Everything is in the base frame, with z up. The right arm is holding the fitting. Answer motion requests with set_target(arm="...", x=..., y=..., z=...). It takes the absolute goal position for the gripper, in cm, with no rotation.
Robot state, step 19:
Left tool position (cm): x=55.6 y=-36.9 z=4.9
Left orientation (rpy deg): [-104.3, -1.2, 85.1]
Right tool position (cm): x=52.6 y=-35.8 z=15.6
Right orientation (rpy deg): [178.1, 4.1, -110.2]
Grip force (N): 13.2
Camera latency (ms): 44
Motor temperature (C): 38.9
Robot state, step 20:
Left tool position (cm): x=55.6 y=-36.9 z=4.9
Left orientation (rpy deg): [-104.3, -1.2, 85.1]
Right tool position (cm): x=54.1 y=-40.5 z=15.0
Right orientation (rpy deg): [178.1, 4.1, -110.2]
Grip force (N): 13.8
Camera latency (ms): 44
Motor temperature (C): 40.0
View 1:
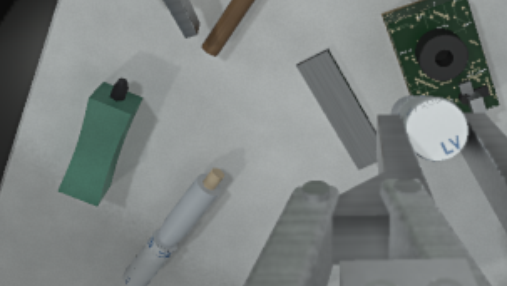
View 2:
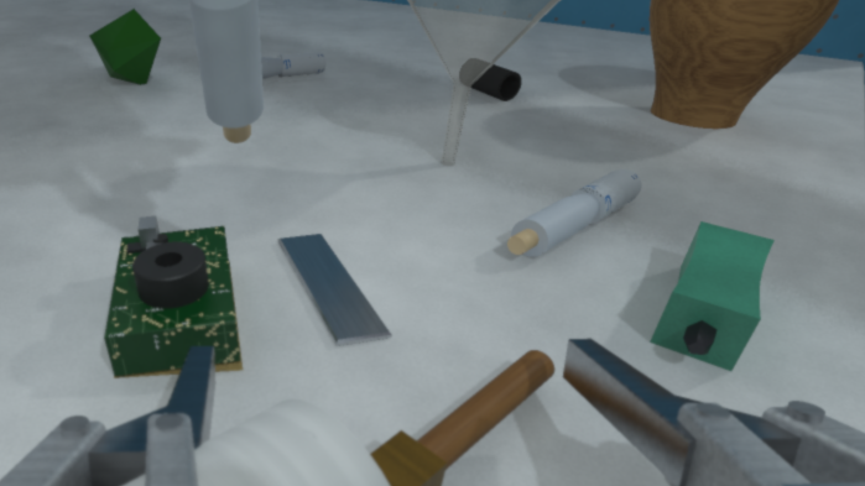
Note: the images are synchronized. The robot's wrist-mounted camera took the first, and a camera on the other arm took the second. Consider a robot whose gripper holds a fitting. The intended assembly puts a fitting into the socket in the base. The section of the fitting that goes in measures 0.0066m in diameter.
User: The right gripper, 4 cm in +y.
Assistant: set_target(arm="right", x=54.1, y=-36.5, z=15.0)
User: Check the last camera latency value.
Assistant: 44 ms
